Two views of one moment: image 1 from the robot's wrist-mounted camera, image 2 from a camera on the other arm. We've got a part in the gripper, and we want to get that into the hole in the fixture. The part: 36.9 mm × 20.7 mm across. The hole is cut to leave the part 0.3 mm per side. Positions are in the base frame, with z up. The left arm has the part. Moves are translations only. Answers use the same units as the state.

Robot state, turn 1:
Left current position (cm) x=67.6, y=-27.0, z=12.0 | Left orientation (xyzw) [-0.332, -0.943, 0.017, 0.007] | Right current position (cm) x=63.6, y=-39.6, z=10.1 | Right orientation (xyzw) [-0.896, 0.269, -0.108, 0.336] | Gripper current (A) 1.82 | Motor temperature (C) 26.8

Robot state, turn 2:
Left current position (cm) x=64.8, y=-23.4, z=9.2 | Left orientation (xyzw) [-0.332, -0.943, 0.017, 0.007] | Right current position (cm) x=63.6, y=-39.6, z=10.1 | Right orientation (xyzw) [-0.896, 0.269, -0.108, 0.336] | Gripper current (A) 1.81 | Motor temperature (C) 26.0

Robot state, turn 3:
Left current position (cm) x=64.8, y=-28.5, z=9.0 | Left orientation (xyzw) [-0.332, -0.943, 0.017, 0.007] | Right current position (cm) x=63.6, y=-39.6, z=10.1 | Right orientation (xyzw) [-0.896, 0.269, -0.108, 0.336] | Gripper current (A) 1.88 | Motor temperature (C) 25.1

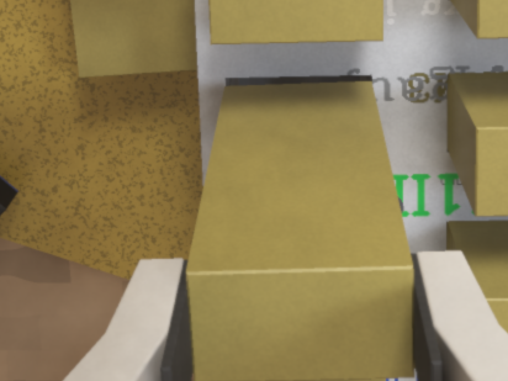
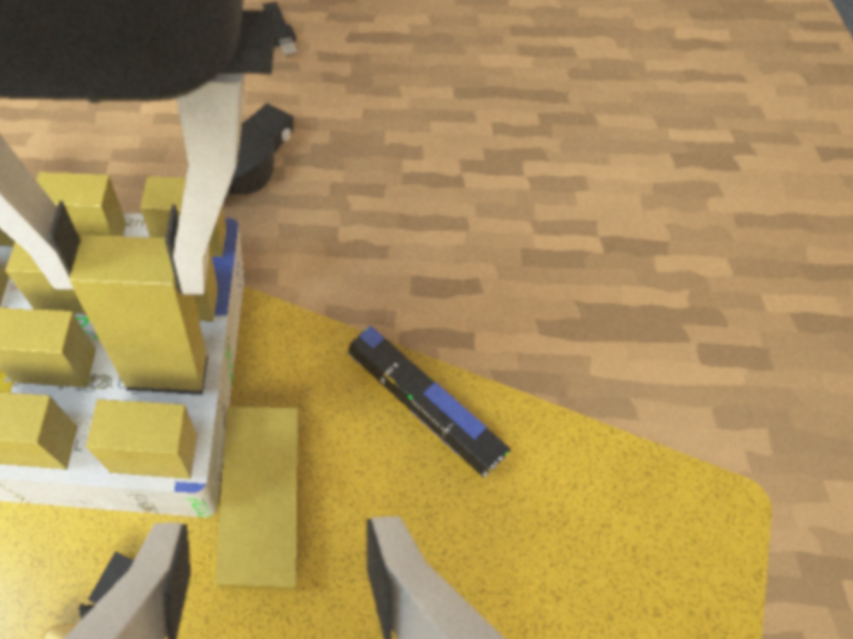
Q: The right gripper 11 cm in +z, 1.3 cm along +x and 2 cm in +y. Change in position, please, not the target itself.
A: x=1.3, y=2.0, z=11.0
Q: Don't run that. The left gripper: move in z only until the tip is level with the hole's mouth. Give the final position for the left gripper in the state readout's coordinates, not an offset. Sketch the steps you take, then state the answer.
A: Now at x=64.8, y=-28.5, z=9.0
Move by x=0.0, y=0.0, z=-0.4
x: 64.8 + 0.0 = 64.8
y: -28.5 + 0.0 = -28.5
z: 9.0 - 0.4 = 8.6
So: x=64.8, y=-28.5, z=8.6
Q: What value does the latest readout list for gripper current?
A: 1.88 A
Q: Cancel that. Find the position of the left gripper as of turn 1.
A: x=67.6, y=-27.0, z=12.0
